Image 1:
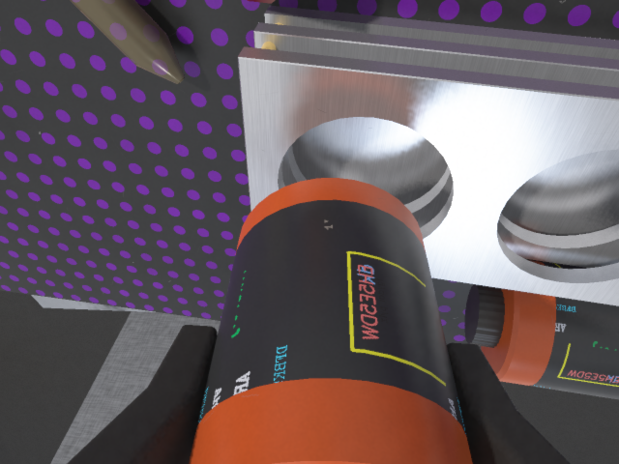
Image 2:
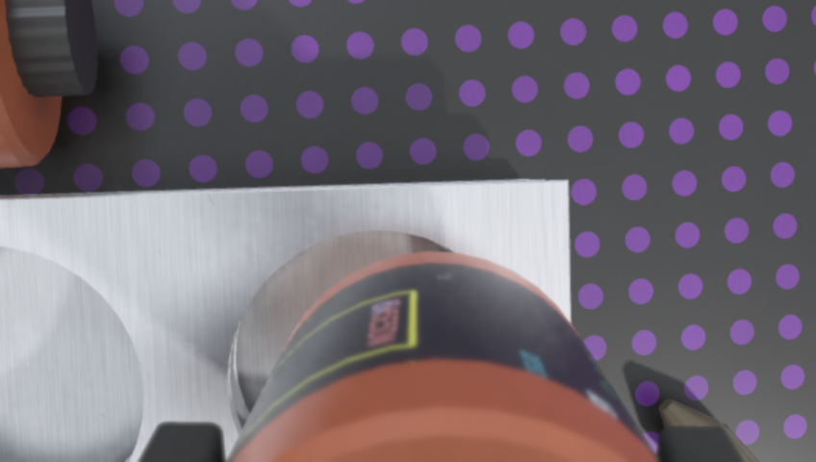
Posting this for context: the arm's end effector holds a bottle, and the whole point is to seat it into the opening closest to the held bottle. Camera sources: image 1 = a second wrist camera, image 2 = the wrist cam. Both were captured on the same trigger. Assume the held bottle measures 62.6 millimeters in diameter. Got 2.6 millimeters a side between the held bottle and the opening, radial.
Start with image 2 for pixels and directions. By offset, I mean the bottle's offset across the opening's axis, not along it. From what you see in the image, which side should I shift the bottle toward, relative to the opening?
The left
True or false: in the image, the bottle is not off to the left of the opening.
True
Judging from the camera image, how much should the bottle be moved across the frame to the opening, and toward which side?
8.2 mm toward the left
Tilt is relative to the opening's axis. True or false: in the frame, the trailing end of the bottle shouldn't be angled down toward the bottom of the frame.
True
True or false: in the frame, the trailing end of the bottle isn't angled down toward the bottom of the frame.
False
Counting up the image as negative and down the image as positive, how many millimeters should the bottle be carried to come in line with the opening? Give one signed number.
+1.0 mm
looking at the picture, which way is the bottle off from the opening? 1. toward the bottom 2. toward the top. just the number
2
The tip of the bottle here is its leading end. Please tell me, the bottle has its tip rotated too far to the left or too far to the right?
Too far to the right.
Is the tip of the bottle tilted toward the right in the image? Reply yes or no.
yes
